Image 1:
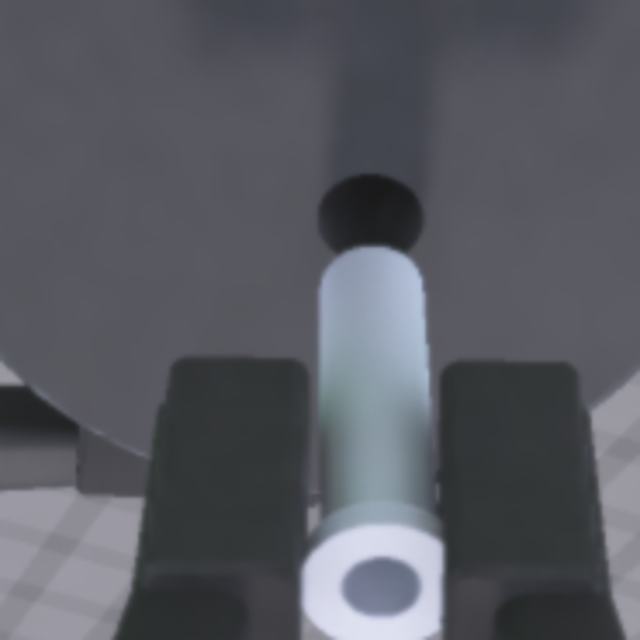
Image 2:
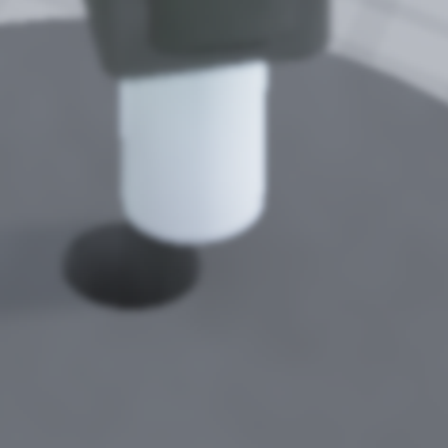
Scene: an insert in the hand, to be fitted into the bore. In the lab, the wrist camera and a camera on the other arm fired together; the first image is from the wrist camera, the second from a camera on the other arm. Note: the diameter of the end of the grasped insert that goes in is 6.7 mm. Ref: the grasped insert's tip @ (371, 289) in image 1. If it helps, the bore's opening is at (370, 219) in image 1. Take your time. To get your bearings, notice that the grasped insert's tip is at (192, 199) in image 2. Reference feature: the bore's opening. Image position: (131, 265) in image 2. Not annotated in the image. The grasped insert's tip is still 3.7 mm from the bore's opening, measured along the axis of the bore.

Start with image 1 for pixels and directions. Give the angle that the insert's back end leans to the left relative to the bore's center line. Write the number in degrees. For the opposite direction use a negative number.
-1

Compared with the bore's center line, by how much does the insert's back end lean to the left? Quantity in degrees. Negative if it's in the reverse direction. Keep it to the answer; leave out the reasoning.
-1

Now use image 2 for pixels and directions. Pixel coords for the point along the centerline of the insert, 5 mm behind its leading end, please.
(191, 115)

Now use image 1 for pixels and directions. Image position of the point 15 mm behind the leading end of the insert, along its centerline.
(376, 428)

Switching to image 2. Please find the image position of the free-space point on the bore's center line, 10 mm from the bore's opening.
(135, 100)

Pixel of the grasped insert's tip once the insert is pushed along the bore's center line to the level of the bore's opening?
(189, 257)

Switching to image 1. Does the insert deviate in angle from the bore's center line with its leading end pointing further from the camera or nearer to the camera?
further

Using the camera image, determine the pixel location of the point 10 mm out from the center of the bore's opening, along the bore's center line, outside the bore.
(369, 310)

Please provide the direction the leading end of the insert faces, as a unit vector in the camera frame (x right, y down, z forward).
[-0.03, -0.62, 0.78]

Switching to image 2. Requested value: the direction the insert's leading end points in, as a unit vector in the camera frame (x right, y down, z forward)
[0.05, 0.73, 0.68]

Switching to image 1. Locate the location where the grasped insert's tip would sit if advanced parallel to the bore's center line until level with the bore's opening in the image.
(372, 257)

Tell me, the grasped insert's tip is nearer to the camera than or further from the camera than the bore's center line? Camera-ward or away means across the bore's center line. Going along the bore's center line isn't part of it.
further

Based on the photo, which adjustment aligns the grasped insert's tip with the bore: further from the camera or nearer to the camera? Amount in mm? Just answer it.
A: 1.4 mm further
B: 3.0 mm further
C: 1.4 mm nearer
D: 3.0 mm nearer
D

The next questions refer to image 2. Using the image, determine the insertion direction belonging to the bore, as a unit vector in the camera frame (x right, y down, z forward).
[0.01, 0.72, 0.70]
